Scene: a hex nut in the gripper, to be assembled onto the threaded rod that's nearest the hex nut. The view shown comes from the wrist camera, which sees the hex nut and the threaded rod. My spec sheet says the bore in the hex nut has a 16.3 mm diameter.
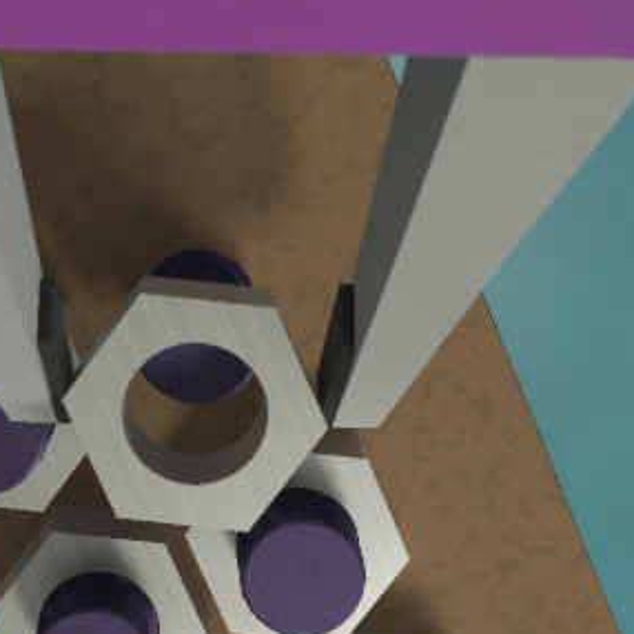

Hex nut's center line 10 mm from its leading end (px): [195, 407]
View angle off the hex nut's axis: 12°
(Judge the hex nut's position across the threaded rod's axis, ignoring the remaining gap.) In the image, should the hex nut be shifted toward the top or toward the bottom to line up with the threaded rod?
Toward the top
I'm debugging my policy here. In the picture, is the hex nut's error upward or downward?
Downward
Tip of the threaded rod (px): [197, 342]
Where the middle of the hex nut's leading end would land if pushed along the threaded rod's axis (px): [195, 384]
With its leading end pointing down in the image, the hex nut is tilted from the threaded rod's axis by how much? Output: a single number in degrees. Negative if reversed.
0
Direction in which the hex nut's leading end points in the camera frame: [0.01, -0.23, 0.97]
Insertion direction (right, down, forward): [0.01, -0.23, 0.97]
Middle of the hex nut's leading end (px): [195, 388]
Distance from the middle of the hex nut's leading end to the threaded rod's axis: 5 mm
